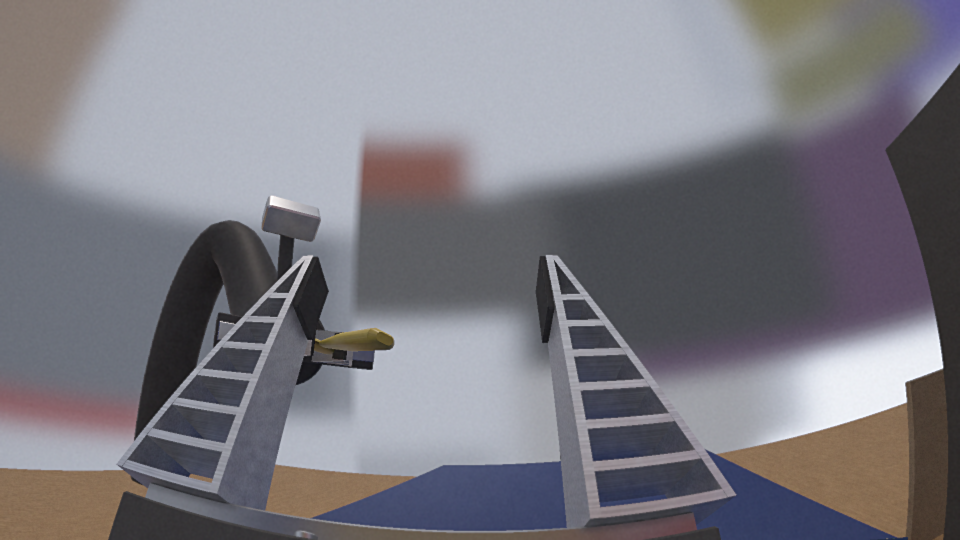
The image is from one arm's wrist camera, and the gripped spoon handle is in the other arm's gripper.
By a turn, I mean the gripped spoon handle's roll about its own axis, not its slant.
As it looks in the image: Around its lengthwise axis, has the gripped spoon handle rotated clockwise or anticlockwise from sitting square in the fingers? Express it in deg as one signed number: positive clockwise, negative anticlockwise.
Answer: 17.5
